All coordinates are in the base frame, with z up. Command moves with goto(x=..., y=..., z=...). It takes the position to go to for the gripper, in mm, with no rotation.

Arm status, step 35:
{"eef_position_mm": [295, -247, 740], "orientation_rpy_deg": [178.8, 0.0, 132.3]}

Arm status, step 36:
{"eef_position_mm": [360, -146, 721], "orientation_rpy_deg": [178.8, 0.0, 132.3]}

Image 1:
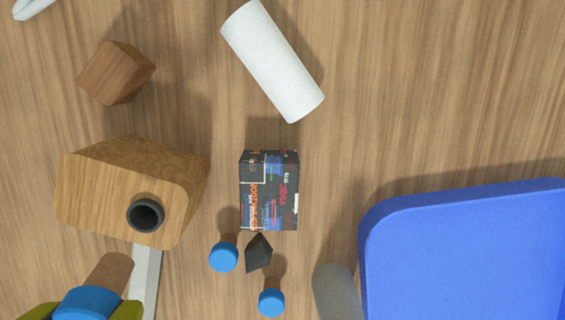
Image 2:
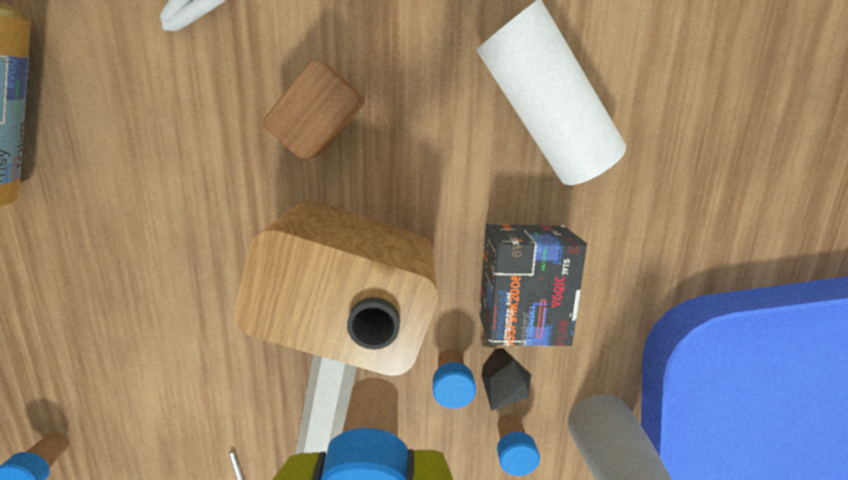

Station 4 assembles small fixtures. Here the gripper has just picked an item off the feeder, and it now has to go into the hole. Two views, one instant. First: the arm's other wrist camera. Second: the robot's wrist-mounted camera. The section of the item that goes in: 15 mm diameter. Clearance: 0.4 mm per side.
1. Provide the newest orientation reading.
[178.8, 0.0, 132.3]
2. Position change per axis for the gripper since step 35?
[65, 101, -19]
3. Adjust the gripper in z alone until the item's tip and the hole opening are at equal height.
goto(x=360, y=-146, z=688)
